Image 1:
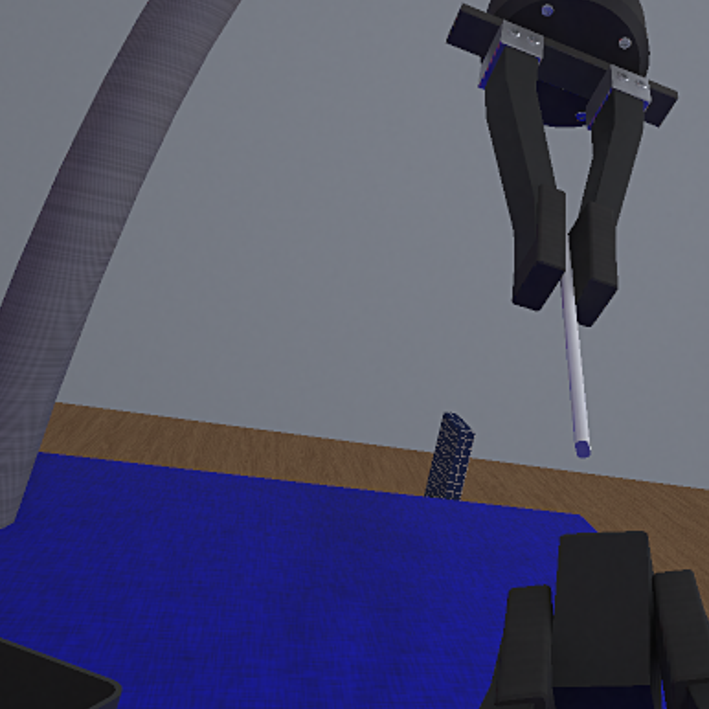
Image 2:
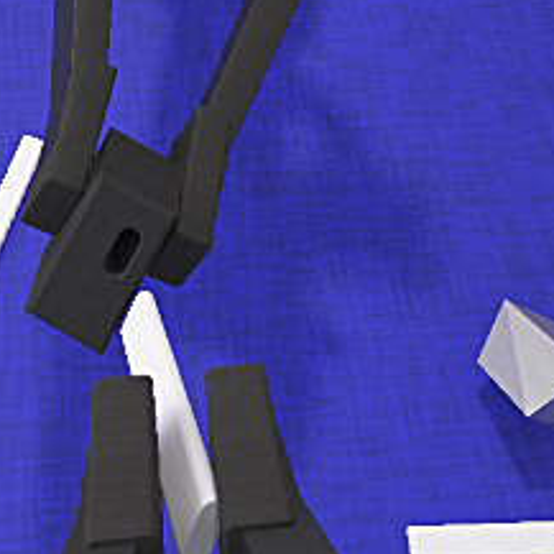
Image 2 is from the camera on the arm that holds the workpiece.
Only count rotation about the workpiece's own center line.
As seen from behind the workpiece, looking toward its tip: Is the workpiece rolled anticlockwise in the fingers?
No
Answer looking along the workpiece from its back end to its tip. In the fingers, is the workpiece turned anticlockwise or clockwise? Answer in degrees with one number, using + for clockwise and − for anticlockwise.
32
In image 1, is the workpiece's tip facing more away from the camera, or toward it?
Toward
